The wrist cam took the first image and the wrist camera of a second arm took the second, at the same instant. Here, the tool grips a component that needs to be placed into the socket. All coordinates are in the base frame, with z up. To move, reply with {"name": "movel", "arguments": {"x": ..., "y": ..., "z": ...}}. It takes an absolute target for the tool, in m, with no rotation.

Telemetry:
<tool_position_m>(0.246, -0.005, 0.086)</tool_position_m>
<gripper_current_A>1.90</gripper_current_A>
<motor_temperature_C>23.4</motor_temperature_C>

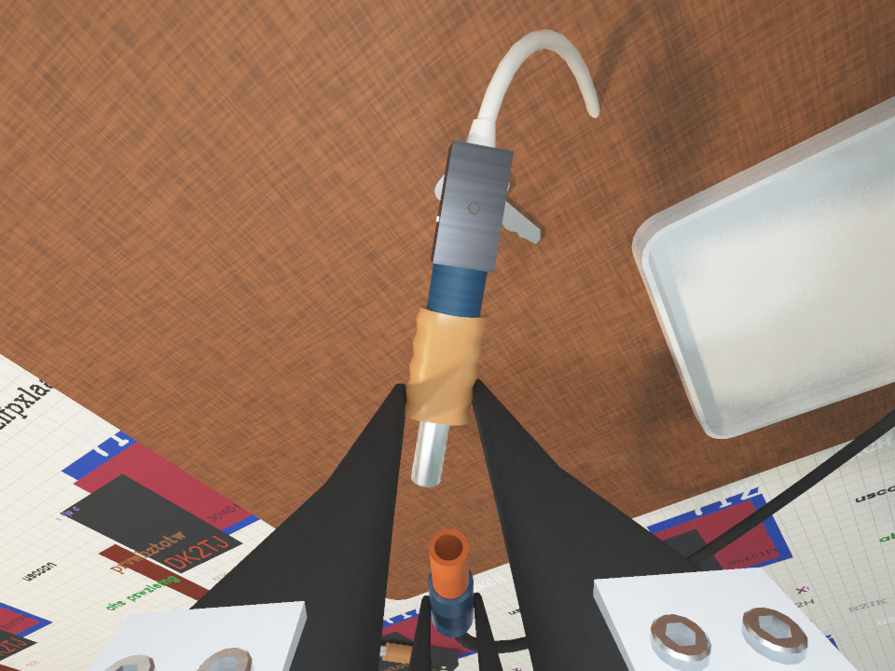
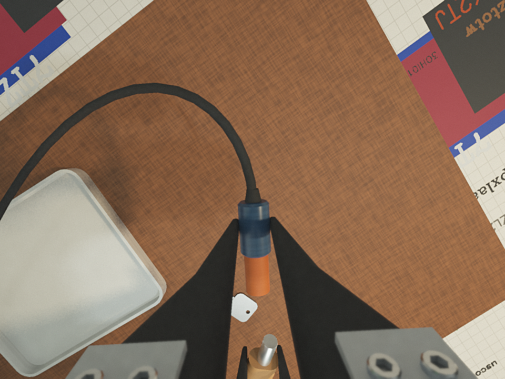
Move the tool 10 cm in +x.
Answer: {"name": "movel", "arguments": {"x": 0.346, "y": -0.005, "z": 0.086}}
